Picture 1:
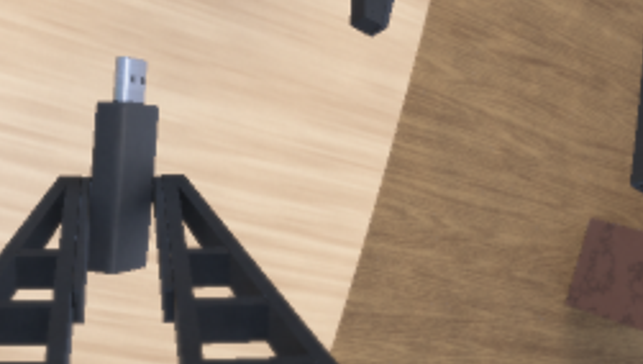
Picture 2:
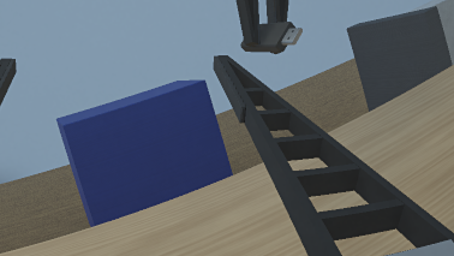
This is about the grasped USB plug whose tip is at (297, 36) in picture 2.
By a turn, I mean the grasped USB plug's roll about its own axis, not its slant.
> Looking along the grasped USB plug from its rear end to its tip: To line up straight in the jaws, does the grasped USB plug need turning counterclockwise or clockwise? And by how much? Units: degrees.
clockwise, 26°
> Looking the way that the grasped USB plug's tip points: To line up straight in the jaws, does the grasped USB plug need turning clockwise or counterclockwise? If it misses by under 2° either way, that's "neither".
clockwise
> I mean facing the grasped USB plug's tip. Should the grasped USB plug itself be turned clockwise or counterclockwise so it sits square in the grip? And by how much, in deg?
counterclockwise, 26°
